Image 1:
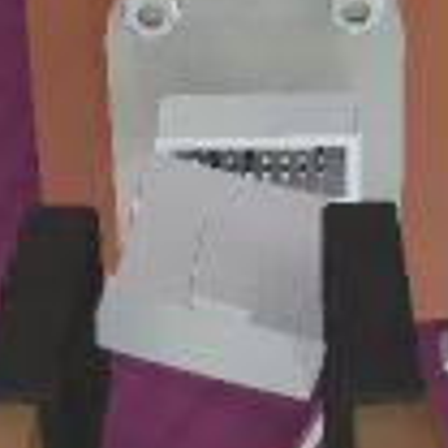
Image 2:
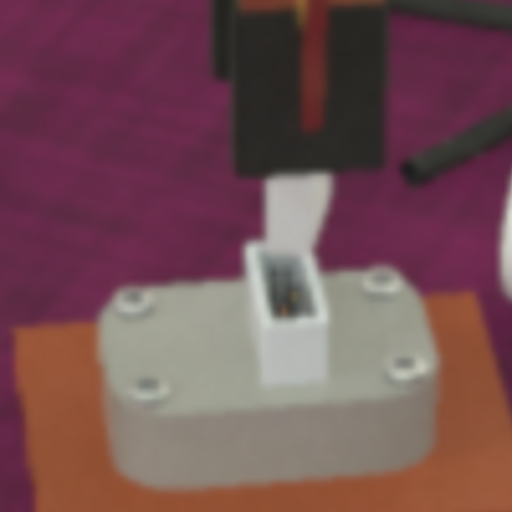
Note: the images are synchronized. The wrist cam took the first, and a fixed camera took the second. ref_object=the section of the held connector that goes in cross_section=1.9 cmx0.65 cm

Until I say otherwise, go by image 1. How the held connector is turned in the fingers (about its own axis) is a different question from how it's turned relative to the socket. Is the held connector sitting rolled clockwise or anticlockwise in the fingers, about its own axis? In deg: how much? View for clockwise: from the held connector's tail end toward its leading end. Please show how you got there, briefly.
Across its leading end, its midline runs from (143, 173) to (318, 220)
Square in the fingers, that would run from (140, 196) to (322, 198)
So it's rolled about 17° clockwise
Answer: clockwise, 17 deg
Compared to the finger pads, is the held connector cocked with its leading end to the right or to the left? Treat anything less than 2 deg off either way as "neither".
right
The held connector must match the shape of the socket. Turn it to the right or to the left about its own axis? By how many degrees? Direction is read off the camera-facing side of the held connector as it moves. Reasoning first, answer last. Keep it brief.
Across its leading end, its midline runs from (143, 173) to (318, 220)
Matched to the socket, that would run from (140, 196) to (322, 198)
So it's rolled about 17° to the right
Answer: left, 17 deg
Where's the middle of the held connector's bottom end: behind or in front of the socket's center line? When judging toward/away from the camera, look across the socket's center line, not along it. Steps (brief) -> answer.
Image 1: leading end at (231, 198), socket at (257, 174)
Image 2: leading end at (299, 223), socket at (286, 282)
Let g be the gap along the axis, d the offset away from image 1's camera, and s the offset to the right in image 1
s ≈ -2.6 mm
In image 1 it looks 2.6 mm out along the axis: 0.51 g + 0.86 d + 0.01 s = 2.6
In image 2 it looks 8.8 mm out along the axis: 0.83 g - 0.03 d - 0.55 s = 8.8
Solving: g = 8.8 mm, d = -2.2 mm
Answer: in front
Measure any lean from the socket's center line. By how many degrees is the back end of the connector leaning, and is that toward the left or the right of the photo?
2°, toward the left.
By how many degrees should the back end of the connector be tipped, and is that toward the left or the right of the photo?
2°, toward the right.
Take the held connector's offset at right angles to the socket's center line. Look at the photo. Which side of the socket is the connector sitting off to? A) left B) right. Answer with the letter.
A
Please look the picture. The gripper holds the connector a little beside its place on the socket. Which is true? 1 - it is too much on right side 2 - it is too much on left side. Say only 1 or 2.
2
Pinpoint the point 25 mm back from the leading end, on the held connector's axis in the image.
(209, 338)
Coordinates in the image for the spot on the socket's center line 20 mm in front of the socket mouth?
(252, 275)
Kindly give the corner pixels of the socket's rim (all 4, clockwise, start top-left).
(167, 148), (345, 146), (345, 199), (170, 200)
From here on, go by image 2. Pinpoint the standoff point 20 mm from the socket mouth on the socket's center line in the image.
(285, 168)
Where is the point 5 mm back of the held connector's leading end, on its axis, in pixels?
(298, 193)
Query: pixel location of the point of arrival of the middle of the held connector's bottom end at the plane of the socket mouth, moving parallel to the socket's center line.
(299, 272)
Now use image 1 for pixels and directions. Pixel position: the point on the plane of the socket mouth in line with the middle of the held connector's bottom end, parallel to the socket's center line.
(234, 157)
